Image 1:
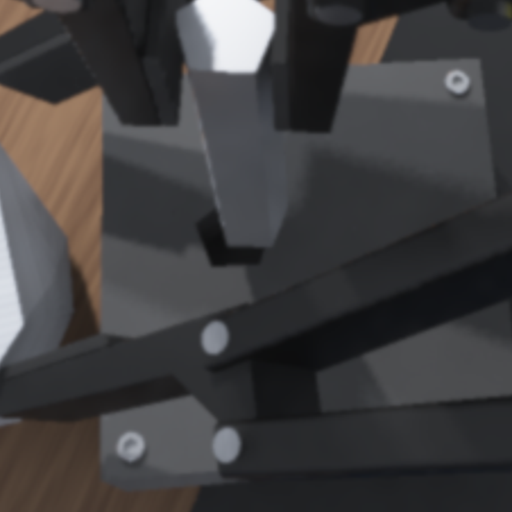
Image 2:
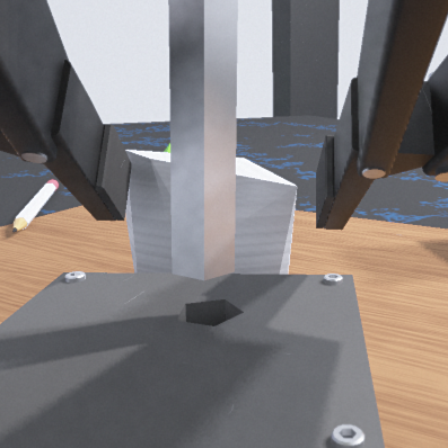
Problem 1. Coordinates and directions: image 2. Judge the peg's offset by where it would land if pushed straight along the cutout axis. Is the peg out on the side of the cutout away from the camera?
No

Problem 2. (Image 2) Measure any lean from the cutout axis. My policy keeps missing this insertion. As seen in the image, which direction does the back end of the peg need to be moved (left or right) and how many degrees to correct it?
Left, 2 degrees

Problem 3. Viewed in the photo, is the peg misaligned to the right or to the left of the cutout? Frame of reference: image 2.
Left

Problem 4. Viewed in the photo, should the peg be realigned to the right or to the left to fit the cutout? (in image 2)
Right

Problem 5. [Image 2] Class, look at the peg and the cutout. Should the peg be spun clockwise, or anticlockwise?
anticlockwise

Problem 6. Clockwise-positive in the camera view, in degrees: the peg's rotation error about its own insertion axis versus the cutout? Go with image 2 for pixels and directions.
6°
